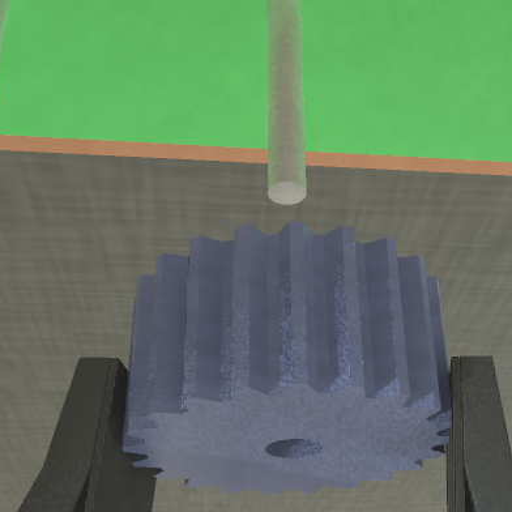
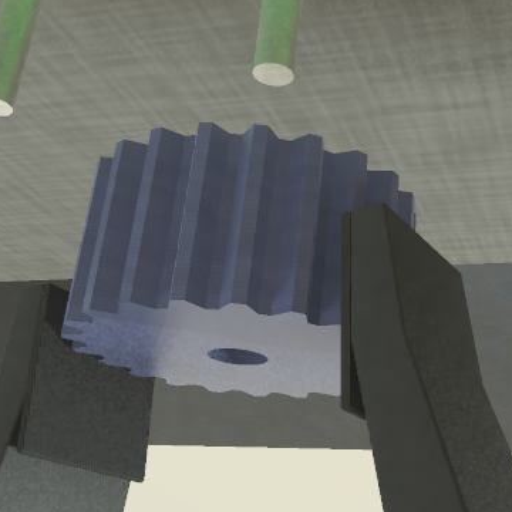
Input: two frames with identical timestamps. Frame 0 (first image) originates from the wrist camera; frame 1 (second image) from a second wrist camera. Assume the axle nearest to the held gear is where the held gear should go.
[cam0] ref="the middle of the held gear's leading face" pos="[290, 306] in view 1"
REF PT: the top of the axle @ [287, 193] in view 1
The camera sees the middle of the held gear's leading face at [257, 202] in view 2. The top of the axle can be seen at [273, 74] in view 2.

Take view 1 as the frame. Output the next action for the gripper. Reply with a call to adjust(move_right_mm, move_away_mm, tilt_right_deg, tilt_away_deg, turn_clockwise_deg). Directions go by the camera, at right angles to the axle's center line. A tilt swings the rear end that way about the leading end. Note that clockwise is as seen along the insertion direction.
adjust(-0.3, 0.4, 0, 0, 0)

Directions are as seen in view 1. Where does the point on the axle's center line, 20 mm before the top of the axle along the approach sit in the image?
[289, 297]

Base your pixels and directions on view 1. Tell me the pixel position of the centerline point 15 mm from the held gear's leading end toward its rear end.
[292, 396]

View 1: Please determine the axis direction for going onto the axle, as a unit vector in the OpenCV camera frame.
[-0.08, -0.88, 0.47]

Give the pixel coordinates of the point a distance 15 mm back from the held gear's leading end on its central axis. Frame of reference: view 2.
[244, 300]

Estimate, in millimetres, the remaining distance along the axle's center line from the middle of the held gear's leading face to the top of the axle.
21.8 mm

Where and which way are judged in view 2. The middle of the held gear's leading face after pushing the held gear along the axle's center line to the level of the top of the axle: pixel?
[272, 76]

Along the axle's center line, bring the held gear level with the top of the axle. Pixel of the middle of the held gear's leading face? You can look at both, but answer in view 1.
[288, 191]
